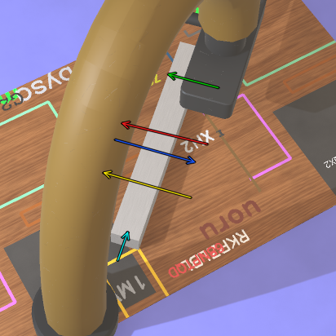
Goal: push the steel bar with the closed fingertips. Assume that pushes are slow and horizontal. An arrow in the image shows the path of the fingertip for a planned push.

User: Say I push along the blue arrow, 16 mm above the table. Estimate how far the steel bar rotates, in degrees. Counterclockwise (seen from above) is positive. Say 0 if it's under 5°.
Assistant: 25
